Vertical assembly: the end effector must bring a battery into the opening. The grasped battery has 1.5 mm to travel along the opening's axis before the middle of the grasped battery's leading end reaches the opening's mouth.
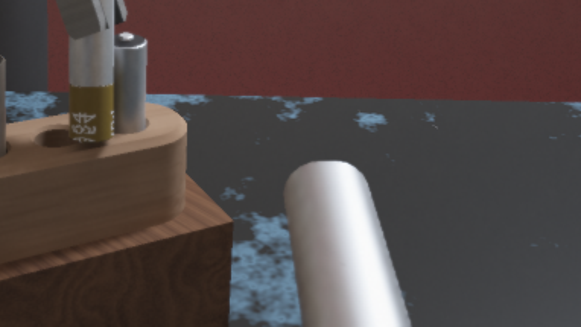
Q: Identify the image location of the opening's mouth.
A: [56, 135]
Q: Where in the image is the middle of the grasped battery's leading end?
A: [91, 137]
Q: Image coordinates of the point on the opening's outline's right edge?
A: [79, 134]
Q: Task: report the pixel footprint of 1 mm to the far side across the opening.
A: 1.8
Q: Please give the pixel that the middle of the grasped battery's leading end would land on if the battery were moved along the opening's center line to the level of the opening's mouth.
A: [91, 143]
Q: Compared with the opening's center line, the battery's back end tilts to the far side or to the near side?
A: far side
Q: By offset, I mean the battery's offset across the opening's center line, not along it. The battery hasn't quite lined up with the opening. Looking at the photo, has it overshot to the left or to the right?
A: It has overshot to the right.
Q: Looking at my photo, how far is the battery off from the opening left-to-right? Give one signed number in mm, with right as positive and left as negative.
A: +8.4 mm
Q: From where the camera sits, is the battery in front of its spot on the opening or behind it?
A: in front
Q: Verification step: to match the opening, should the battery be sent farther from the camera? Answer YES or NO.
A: YES
